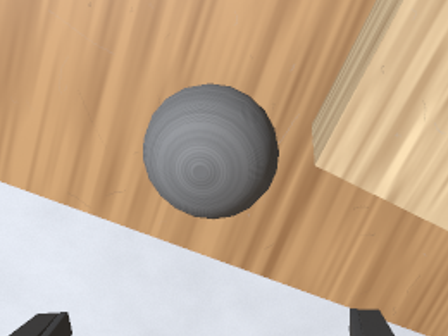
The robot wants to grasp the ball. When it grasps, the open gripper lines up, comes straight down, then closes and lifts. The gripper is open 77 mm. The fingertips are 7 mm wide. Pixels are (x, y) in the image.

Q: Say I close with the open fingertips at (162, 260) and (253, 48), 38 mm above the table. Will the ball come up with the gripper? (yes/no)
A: no
